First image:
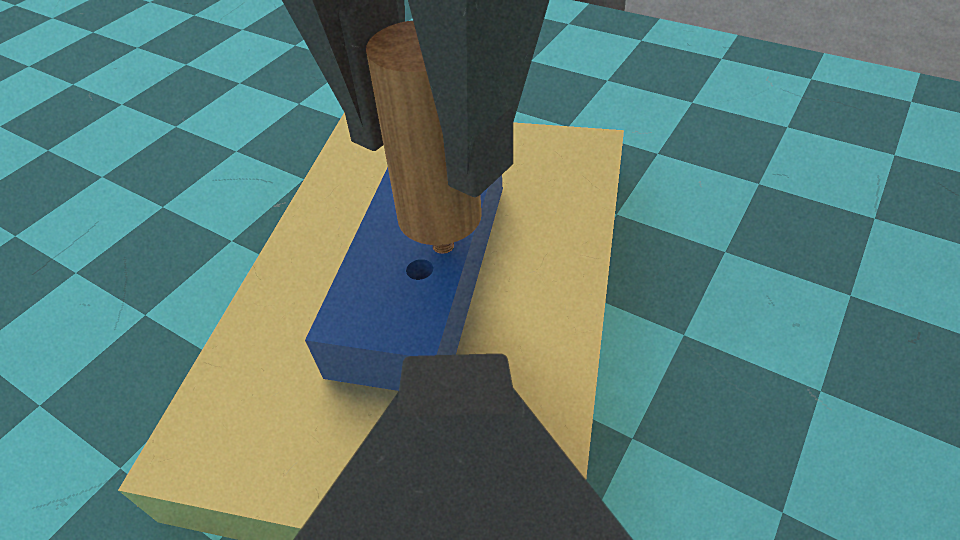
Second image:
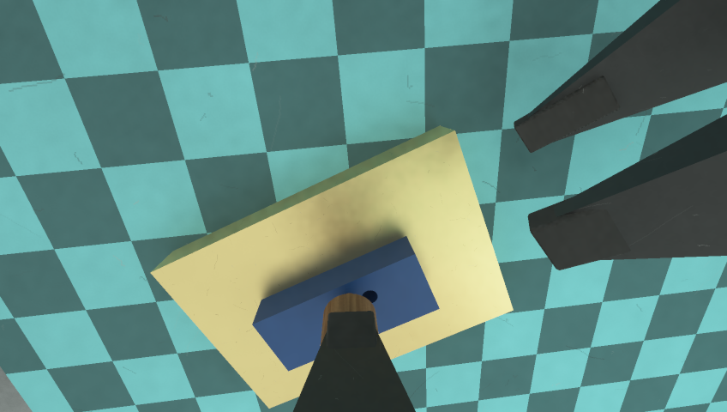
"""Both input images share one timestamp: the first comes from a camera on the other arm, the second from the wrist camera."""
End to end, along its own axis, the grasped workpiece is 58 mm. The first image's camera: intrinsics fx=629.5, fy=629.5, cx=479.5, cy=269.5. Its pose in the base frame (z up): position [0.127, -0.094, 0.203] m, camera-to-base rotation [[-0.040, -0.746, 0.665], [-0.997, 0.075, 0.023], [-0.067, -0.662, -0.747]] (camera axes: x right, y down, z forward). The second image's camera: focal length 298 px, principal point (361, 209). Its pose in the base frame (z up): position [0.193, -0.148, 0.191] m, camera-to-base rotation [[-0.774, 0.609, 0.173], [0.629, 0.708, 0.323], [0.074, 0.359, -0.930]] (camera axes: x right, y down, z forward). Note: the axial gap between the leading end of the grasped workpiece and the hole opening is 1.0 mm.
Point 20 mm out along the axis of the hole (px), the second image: (374, 329)
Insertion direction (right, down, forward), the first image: [0.07, 0.66, 0.75]
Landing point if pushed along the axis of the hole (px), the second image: (349, 296)

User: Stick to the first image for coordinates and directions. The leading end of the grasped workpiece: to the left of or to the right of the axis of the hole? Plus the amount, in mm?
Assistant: Right, 7.3 mm

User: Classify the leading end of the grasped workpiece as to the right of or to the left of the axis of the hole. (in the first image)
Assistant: Right
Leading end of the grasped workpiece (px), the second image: (349, 298)
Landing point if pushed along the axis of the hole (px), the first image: (443, 249)
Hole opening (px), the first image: (419, 269)
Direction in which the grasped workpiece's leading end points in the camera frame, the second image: [-0.05, -0.35, 0.94]

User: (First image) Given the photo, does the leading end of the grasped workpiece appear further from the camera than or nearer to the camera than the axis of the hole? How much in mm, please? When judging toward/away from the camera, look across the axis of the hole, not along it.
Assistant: Further, 5.8 mm

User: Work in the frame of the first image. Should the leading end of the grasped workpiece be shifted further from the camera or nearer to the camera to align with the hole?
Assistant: Nearer
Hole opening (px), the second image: (369, 297)
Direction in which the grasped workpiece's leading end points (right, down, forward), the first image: [0.04, 0.67, 0.74]
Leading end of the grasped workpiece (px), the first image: (443, 246)
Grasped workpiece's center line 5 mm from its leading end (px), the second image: (349, 305)
